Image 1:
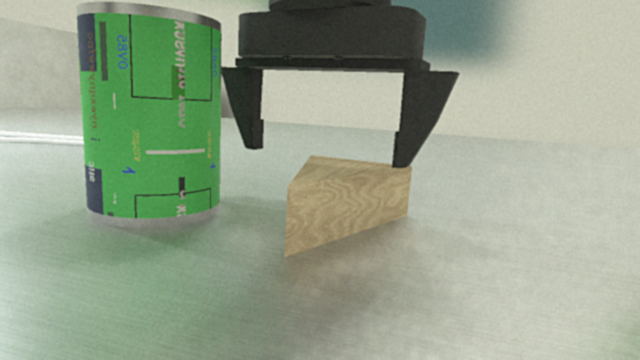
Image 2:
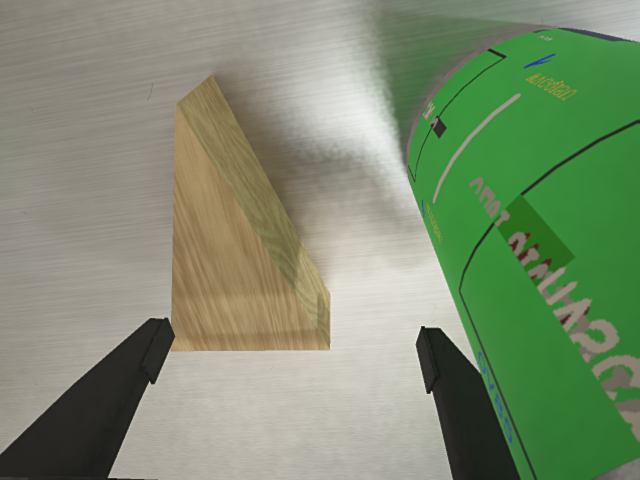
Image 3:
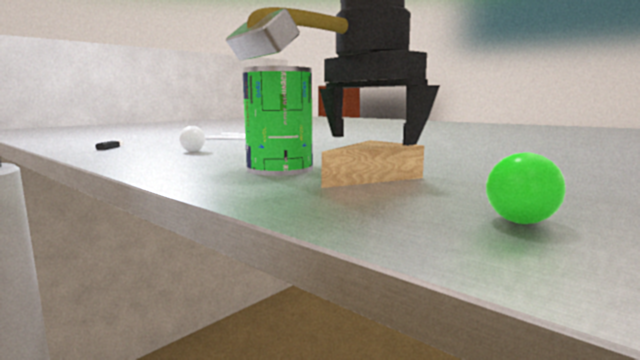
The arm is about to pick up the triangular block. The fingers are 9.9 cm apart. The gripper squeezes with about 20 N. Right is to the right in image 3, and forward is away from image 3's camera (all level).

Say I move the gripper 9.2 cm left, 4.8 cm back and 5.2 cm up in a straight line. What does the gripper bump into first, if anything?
The can
